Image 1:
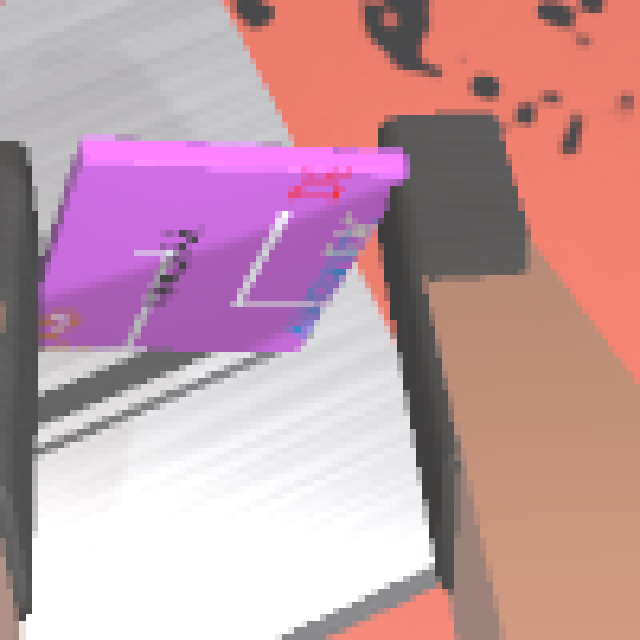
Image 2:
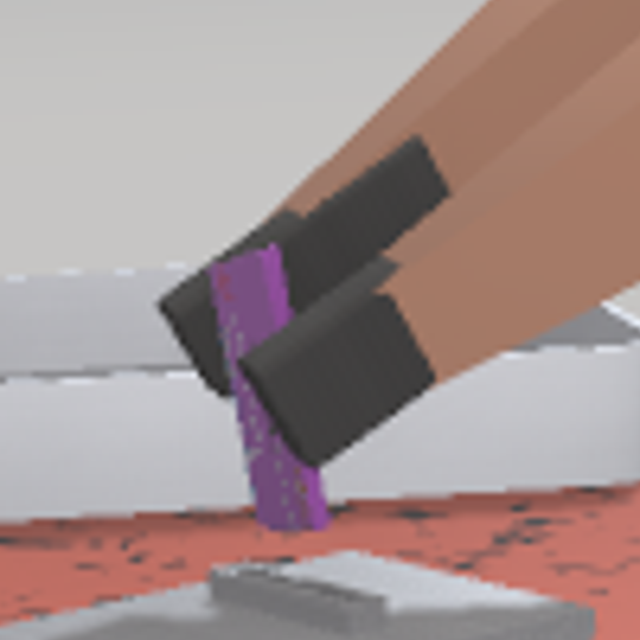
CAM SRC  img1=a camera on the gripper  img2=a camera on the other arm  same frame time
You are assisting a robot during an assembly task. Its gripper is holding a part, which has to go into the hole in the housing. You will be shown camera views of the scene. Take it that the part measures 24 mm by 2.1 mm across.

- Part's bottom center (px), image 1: (160, 339)
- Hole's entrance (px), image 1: (158, 361)
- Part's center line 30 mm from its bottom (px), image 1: (241, 169)
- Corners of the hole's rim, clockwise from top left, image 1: (24, 400), (276, 295), (289, 322), (36, 428)
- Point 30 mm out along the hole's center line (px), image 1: (166, 247)
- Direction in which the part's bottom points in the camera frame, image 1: [-0.25, 0.55, 0.80]
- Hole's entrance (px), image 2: (295, 582)
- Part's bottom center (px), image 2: (293, 528)
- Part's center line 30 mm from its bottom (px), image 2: (245, 274)
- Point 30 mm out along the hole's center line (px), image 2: (289, 328)
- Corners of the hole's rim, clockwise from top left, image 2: (225, 568), (242, 564), (368, 597), (351, 601)
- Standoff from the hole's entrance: 0.0065 m
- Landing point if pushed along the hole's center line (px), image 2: (294, 582)
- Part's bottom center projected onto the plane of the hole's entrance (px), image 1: (159, 361)
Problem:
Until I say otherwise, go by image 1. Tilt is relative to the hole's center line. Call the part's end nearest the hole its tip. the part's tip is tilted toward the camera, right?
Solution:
yes
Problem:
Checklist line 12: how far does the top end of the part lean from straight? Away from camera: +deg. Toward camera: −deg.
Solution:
8.3°
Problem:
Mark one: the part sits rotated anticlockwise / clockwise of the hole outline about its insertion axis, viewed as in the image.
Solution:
clockwise
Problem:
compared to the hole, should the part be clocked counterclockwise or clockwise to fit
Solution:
counterclockwise
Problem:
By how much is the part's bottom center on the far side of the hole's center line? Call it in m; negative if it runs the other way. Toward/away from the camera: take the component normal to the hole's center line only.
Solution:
0.0000
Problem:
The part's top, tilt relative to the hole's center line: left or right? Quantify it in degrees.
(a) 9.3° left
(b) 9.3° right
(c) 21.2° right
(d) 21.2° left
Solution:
b
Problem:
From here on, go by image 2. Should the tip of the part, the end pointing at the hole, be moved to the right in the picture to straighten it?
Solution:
No
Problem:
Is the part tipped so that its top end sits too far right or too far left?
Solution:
left
